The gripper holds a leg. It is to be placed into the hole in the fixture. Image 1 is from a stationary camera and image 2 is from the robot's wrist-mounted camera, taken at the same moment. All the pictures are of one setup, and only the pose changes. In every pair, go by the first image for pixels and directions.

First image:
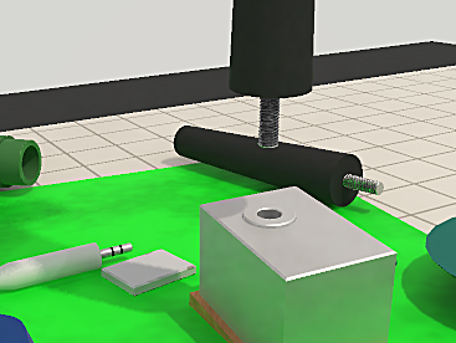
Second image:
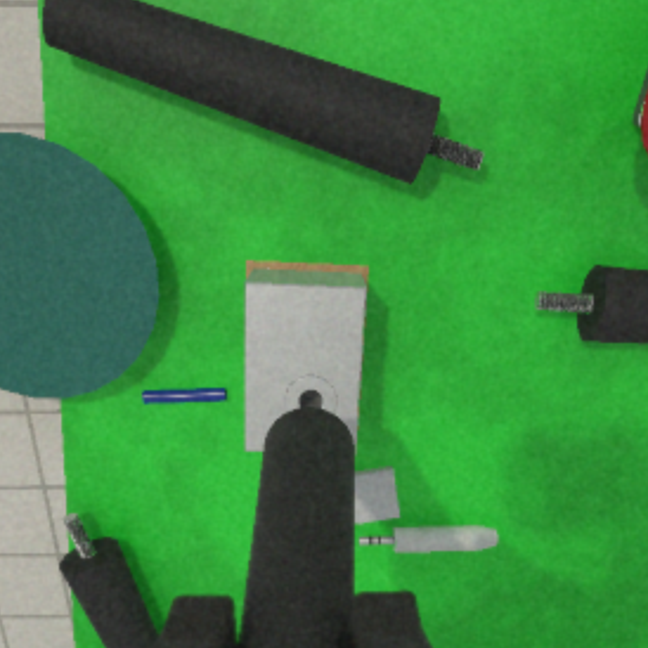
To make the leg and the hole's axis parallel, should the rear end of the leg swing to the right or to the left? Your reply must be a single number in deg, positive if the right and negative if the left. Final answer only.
0
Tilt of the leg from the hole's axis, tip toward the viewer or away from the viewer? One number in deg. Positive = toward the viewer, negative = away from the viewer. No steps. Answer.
0
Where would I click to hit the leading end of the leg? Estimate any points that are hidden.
(268, 145)
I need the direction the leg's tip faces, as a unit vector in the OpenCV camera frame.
[-0.01, 0.93, 0.36]
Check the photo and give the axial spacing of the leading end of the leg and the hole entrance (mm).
21 mm

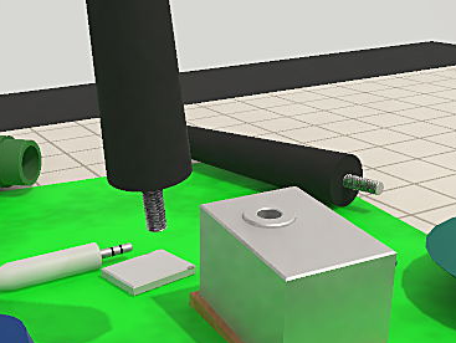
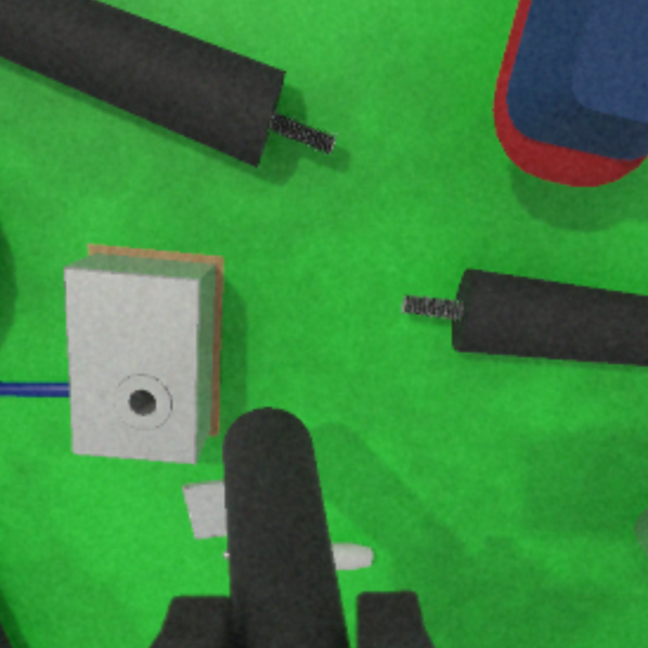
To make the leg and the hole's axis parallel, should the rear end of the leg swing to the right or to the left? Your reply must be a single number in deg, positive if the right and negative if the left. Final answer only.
5
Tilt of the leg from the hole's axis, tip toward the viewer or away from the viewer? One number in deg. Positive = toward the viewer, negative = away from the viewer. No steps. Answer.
-3
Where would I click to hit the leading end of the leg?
(156, 227)
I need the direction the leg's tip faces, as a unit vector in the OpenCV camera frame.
[0.08, 0.91, 0.41]
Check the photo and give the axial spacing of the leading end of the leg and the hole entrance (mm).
0 mm

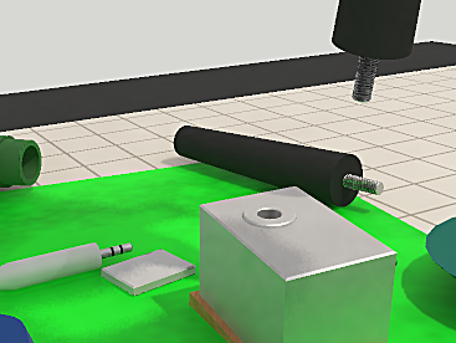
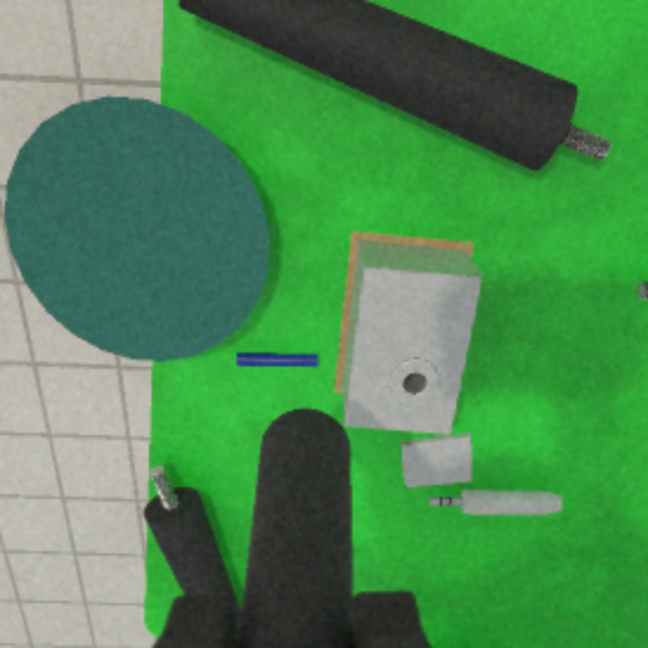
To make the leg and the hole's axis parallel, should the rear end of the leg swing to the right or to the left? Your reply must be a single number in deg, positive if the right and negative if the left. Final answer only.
-6
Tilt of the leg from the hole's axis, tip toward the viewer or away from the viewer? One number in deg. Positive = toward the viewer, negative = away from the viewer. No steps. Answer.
-7
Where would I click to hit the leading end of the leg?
(361, 98)
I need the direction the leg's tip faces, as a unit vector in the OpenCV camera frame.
[-0.08, 0.87, 0.48]
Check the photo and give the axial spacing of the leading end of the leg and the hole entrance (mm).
30 mm
